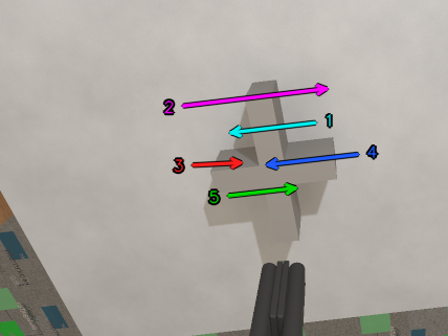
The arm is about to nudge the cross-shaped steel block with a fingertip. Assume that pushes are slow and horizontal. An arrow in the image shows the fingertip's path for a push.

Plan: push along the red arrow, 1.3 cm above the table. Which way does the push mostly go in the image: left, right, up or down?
right

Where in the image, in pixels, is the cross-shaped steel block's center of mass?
(276, 164)

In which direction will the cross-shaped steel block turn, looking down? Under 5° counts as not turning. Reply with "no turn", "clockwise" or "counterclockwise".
no turn
